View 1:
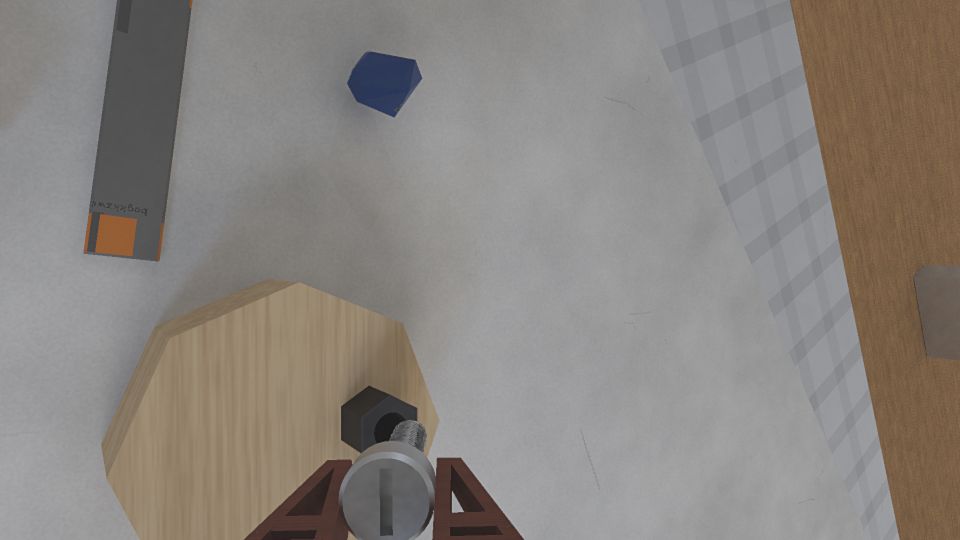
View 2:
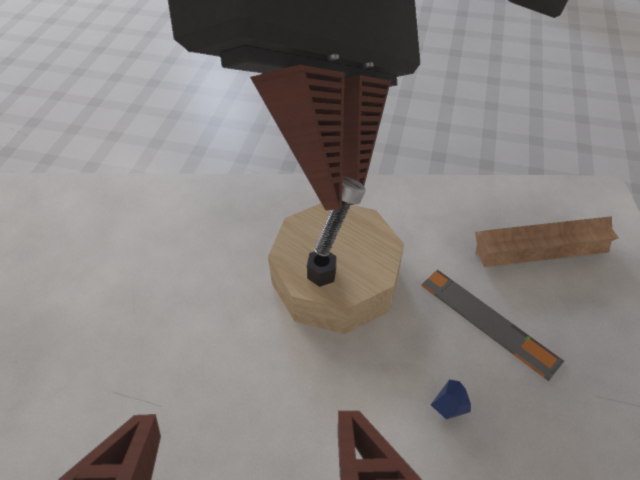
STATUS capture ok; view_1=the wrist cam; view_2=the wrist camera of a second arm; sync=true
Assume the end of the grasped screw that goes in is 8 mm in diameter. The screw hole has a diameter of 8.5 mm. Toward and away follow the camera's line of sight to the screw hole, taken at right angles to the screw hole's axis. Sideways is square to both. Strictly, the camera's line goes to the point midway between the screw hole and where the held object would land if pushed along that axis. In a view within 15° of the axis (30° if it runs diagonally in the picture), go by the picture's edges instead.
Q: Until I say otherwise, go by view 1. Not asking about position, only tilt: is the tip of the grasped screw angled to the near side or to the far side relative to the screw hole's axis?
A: Far side
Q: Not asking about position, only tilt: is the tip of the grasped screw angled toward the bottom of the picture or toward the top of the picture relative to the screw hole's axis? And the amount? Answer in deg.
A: Up, 15°
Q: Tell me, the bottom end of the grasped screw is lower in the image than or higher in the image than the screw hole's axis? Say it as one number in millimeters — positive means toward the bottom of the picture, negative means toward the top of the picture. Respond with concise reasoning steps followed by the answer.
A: Tip at (409, 437), screw hole at (390, 430)
Gap along the axis ≈ 8.0 mm
Pushed straight in, it lands at (393, 428)
Its miss has a component of 2.8 px toward the top of the picture
Scale that way ≈ 4.47 px/mm
Offset = 2.8 / 4.47 = 0.6 mm
=> -0.6
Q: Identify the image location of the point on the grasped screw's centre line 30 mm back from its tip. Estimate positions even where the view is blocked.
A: (393, 481)
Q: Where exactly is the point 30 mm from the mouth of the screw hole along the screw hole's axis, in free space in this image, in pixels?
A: (460, 467)
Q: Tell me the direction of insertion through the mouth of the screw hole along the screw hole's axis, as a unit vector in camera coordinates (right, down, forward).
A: [-0.57, -0.02, 0.82]
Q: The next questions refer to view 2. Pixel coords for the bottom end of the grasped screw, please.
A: (321, 252)
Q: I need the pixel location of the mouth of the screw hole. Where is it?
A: (321, 260)
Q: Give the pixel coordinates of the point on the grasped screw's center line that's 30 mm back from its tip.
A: (344, 200)
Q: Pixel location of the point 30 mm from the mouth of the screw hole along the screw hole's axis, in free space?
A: (321, 222)
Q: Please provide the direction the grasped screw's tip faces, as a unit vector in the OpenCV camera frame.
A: [-0.37, 0.83, 0.41]
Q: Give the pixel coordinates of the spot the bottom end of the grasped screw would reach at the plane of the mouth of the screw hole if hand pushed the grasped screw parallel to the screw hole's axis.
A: (321, 261)
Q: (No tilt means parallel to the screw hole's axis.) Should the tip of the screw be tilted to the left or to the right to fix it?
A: The tip should be tilted to the right.
